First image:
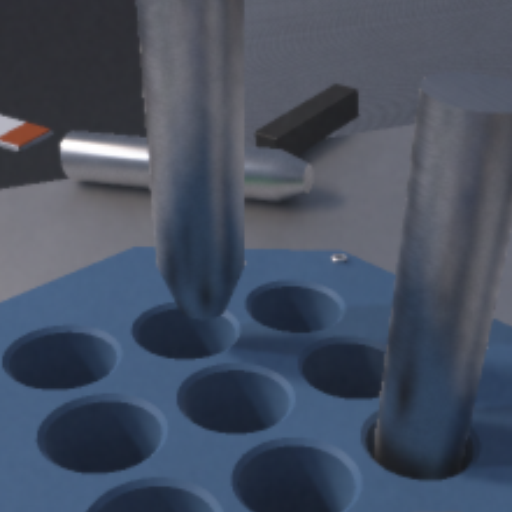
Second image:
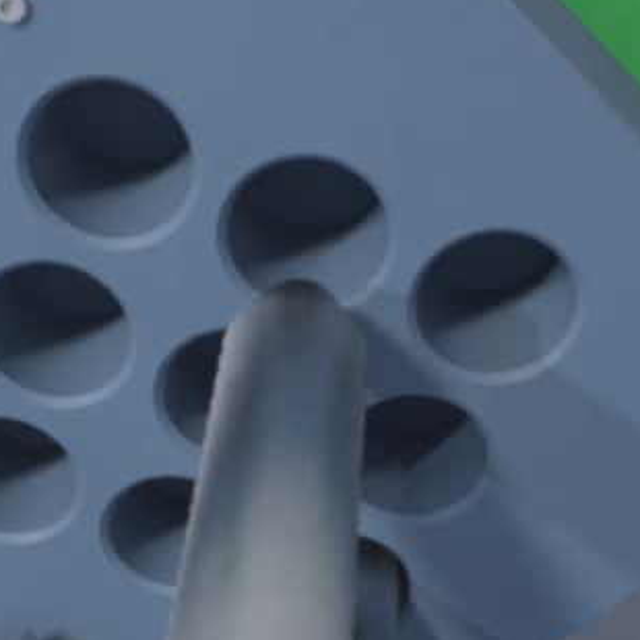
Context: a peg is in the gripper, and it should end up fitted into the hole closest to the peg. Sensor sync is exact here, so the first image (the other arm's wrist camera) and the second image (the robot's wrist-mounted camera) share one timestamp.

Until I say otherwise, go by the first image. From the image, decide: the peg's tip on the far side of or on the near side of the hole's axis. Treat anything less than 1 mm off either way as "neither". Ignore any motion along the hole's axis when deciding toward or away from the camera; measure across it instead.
Near side
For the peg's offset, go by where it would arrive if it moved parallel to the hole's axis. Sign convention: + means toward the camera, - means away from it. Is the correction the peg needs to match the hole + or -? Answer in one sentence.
The correction is -.
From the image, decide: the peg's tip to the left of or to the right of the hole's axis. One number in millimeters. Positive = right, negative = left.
4.4
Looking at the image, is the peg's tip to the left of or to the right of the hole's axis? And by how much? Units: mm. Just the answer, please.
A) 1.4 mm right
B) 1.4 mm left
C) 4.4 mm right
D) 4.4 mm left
C
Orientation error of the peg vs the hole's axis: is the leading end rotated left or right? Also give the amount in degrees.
0 degrees
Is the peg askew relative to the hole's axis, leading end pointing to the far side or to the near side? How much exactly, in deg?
1 degree to the far side
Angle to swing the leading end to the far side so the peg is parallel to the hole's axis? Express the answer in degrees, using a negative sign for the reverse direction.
-1
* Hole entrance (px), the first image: [186, 328]
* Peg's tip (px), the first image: [202, 306]
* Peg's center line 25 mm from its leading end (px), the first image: [199, 218]
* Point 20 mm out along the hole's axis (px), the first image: [183, 263]
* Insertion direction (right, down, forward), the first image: [-0.10, 0.78, 0.62]
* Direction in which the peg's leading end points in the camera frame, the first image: [-0.09, 0.77, 0.63]
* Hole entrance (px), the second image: [306, 239]
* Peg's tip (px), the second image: [299, 312]
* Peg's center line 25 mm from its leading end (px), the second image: [289, 402]
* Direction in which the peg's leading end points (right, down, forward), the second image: [0.09, -0.64, 0.77]
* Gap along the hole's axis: 10.6 mm
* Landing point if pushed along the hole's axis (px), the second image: [302, 279]
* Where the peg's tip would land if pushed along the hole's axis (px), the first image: [203, 340]
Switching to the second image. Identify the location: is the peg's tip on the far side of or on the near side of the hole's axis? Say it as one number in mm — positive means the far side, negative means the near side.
7.3
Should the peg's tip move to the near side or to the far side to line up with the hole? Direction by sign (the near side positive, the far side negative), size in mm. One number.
7.3
